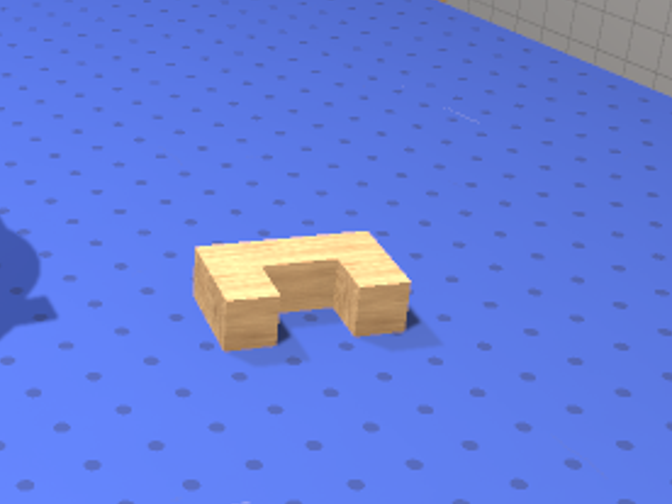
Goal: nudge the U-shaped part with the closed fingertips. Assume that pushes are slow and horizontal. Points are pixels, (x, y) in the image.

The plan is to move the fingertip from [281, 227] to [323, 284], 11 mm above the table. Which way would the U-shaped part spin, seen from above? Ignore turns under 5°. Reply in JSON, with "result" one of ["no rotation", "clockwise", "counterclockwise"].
{"result": "clockwise"}
